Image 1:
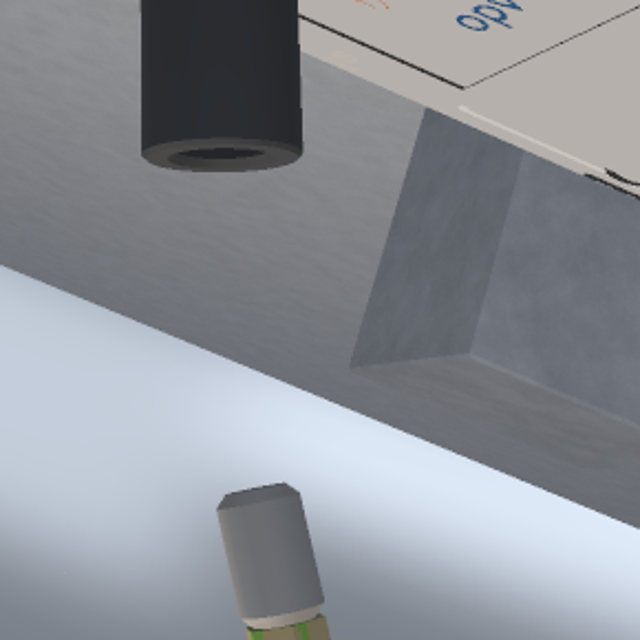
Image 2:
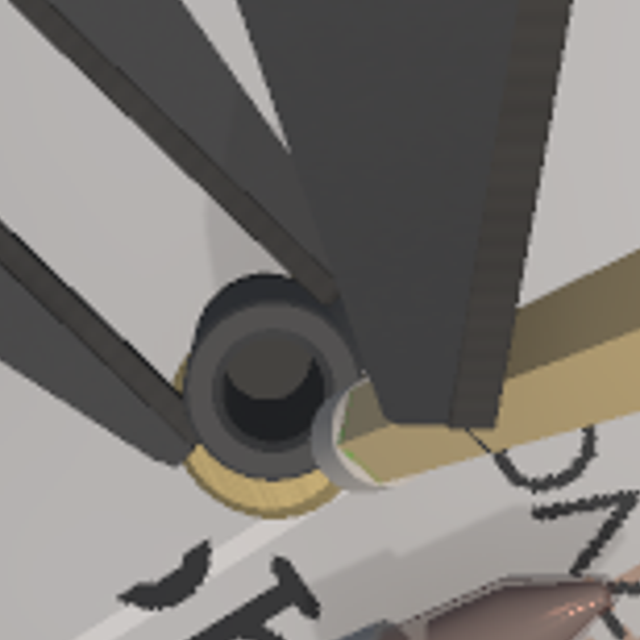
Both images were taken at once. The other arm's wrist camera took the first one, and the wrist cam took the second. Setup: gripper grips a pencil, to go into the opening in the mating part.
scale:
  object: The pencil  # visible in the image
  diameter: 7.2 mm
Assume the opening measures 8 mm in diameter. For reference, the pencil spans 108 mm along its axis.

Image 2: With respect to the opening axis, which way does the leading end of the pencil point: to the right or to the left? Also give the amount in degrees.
8° left
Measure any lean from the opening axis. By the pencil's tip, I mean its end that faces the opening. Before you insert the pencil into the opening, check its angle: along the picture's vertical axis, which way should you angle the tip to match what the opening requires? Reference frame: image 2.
Up
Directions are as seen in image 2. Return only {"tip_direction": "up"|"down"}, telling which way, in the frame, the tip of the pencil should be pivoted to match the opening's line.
{"tip_direction": "up"}
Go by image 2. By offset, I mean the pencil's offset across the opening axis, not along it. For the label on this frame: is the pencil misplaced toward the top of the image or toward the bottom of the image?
Bottom
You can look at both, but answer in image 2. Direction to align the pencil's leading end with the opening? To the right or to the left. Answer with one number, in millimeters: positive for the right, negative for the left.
-5.6
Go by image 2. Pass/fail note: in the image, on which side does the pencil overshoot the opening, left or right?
Right
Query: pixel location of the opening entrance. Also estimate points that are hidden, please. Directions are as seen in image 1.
(221, 158)
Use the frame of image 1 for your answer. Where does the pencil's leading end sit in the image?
(255, 488)
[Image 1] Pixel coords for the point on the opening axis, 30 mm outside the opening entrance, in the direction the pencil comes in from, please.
(228, 522)
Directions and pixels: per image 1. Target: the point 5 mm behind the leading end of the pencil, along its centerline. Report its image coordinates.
(268, 549)
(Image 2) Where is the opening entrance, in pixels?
(273, 391)
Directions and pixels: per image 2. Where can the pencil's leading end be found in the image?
(360, 440)
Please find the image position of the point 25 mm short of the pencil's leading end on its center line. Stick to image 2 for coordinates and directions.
(434, 412)
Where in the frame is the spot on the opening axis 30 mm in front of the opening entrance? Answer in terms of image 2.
(278, 425)
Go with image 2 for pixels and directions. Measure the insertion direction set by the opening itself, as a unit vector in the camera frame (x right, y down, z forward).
[0.00, -0.21, 0.98]
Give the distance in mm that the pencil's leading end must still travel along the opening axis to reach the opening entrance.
27.4 mm
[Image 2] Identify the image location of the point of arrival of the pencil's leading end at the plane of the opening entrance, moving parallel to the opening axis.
(345, 407)
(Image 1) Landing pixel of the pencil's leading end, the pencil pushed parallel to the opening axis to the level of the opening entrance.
(247, 169)
